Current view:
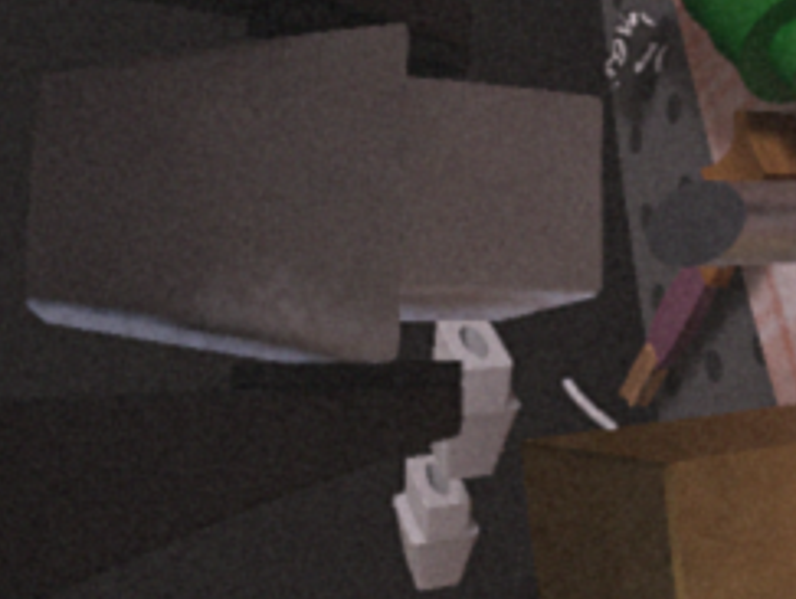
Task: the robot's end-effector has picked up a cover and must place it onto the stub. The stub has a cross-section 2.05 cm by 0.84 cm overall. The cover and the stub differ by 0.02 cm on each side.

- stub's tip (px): (691, 224)
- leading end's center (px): (541, 219)
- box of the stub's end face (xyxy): [646, 180, 745, 267]
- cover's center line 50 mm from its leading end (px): (49, 206)
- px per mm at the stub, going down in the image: 10.0
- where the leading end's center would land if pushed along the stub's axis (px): (644, 217)

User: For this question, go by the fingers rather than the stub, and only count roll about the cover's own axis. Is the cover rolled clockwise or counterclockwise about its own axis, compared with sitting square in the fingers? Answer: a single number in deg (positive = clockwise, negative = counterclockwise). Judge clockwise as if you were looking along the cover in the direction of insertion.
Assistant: -2

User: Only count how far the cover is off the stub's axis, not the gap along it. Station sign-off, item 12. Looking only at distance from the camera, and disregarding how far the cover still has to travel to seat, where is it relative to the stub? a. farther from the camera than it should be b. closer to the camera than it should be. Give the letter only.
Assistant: a

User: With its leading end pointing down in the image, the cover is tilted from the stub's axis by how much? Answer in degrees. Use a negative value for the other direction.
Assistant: 4

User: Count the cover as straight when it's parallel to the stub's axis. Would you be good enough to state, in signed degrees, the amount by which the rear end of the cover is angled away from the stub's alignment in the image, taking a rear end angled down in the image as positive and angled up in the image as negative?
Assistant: -4°

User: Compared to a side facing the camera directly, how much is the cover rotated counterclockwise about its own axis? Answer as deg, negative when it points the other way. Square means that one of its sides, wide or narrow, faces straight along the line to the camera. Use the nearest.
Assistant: 10
